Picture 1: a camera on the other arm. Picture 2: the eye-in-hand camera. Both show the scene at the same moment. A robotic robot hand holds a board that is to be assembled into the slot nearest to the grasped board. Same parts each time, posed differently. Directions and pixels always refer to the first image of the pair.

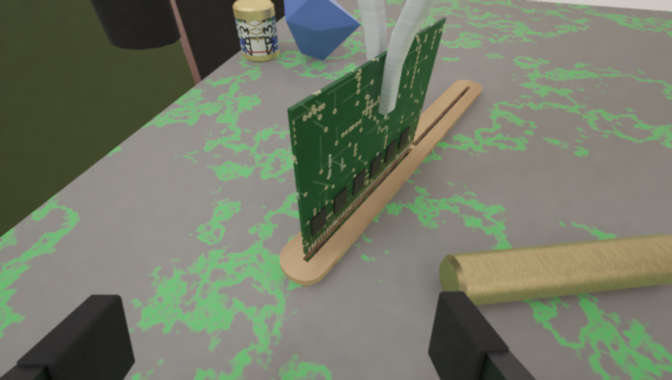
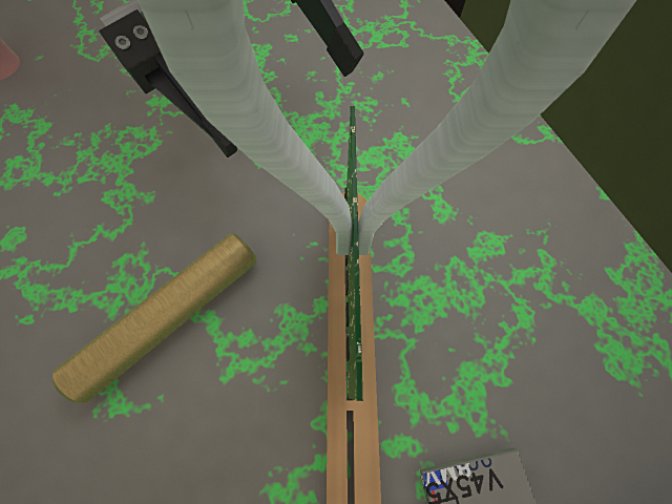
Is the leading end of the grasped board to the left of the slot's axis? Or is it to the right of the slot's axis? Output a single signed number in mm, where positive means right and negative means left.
-0.2

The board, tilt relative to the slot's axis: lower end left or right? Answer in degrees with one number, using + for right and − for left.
0

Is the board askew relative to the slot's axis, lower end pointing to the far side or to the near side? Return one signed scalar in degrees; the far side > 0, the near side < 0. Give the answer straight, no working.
0

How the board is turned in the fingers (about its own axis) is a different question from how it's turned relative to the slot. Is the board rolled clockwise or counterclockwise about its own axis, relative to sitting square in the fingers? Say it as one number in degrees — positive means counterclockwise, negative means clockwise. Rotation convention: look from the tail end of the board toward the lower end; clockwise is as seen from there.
0
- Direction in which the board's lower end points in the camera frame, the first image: [-0.02, 0.68, 0.73]

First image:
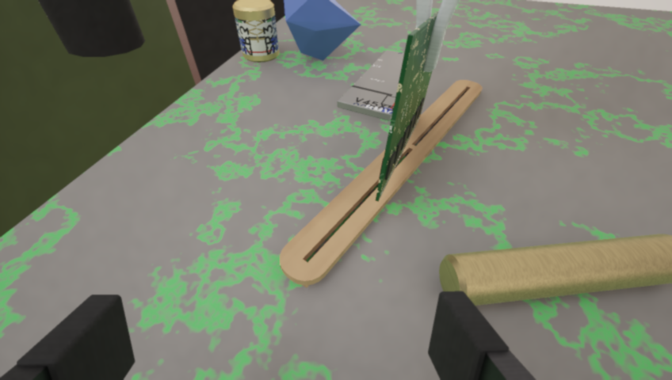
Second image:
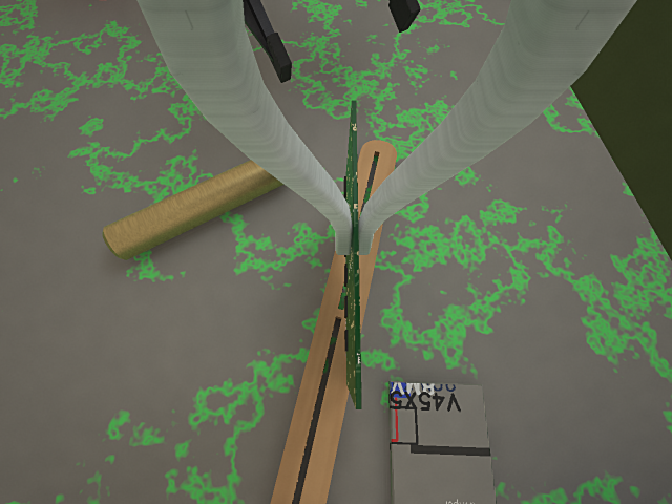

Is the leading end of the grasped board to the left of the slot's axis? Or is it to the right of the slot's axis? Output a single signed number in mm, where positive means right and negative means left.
13.6

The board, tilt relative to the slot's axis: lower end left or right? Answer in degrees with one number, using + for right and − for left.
-1

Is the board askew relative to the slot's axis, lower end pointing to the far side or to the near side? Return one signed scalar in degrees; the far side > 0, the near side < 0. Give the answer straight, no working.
-7

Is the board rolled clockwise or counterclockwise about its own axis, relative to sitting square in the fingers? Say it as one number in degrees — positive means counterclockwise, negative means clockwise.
0
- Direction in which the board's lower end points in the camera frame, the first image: [-0.06, 0.76, 0.64]

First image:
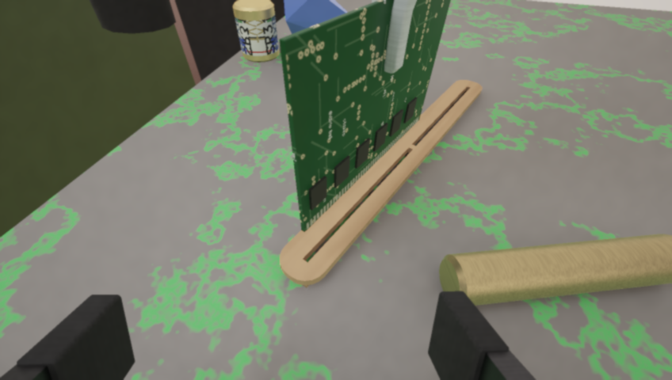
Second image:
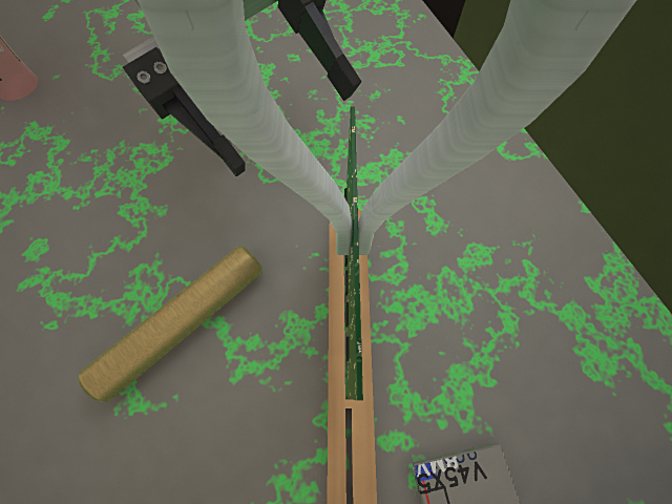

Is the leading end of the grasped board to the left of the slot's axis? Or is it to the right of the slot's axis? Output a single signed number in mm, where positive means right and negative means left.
0.0

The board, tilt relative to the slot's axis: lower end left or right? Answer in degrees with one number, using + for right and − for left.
0

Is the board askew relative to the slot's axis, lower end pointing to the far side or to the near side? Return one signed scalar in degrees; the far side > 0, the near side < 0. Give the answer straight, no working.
0

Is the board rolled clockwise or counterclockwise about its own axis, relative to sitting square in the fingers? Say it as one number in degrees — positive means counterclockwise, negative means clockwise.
0
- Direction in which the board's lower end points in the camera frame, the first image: [-0.01, 0.68, 0.73]

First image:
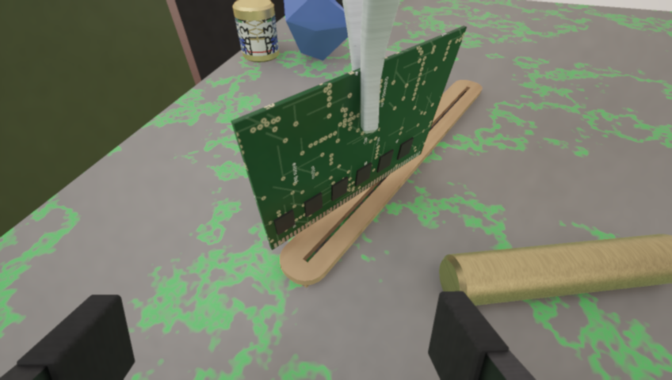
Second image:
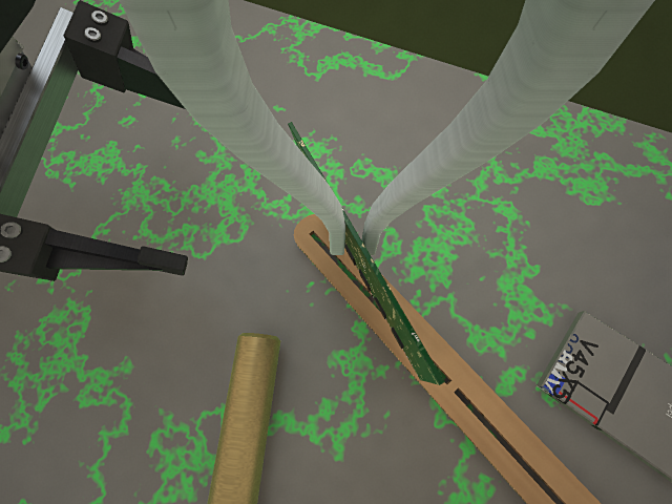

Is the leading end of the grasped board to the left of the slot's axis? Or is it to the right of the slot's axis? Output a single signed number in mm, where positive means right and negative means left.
-5.9

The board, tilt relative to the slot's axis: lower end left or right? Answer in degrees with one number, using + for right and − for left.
-2

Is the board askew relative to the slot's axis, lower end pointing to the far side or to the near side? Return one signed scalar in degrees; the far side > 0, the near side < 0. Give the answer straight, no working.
5

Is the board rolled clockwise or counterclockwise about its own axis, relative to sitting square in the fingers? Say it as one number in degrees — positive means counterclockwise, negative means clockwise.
27
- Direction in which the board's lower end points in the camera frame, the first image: [-0.03, 0.62, 0.79]

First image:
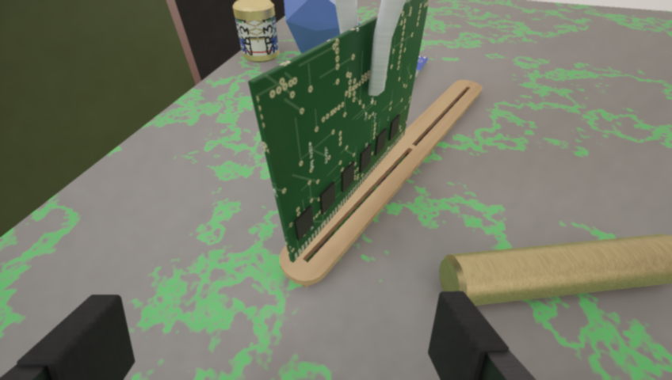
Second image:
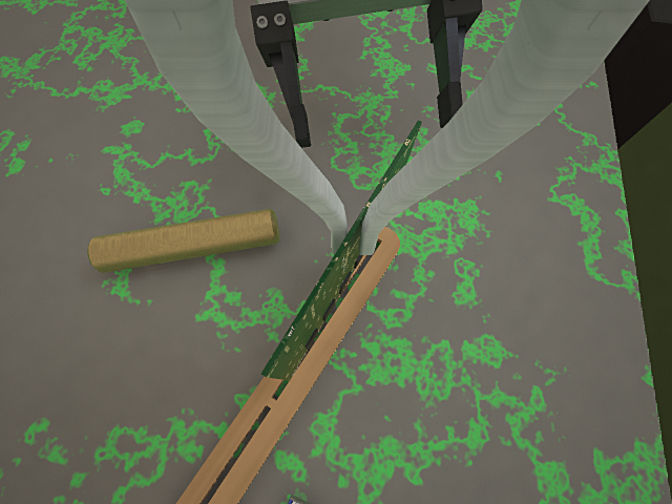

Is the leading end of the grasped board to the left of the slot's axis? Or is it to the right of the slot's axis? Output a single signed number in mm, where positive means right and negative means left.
-4.6

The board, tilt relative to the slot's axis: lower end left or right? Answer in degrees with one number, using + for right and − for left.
2

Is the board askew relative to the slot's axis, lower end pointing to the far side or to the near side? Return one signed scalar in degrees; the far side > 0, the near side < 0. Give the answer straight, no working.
-1

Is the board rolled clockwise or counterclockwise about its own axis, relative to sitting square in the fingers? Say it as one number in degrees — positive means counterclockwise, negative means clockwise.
-30
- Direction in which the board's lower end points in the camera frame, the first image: [0.02, 0.70, 0.71]
